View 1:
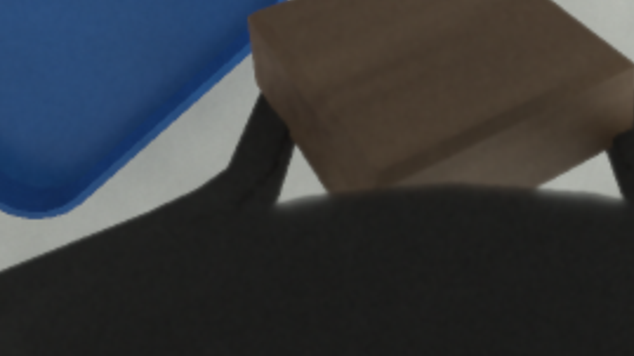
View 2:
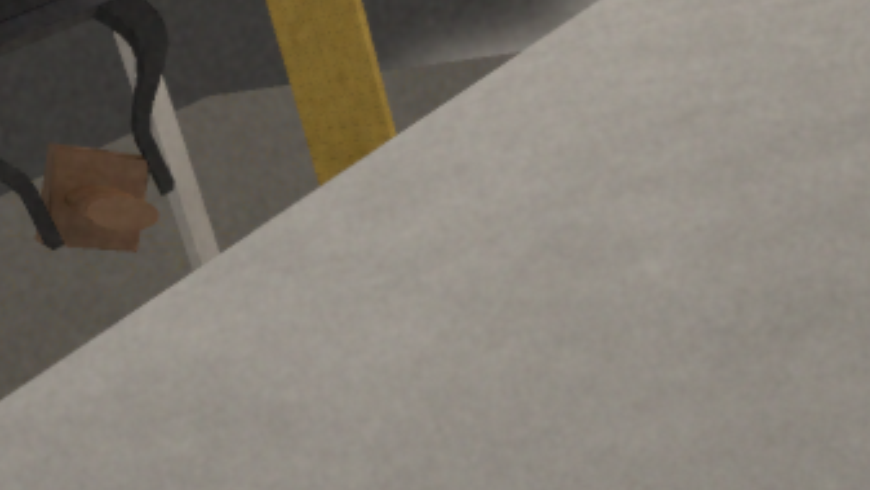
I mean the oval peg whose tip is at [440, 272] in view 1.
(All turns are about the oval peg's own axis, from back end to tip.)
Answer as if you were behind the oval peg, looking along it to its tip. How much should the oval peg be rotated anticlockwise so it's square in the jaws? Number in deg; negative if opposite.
-32
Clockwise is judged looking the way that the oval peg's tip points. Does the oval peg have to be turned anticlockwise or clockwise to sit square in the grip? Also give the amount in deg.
32° clockwise
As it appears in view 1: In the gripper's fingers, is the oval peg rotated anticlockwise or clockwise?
anticlockwise
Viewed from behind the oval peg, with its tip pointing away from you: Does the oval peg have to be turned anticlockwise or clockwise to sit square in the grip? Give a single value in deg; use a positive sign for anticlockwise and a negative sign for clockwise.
-32
